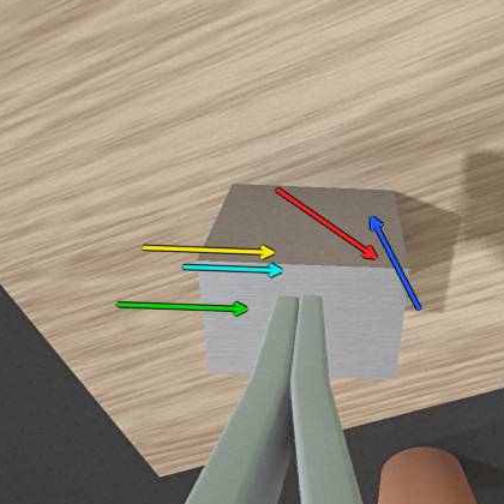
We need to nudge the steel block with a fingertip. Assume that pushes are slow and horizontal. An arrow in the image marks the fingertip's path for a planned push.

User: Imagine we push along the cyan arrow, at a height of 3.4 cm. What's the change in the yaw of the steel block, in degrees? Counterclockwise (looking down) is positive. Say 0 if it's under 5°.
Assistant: 0
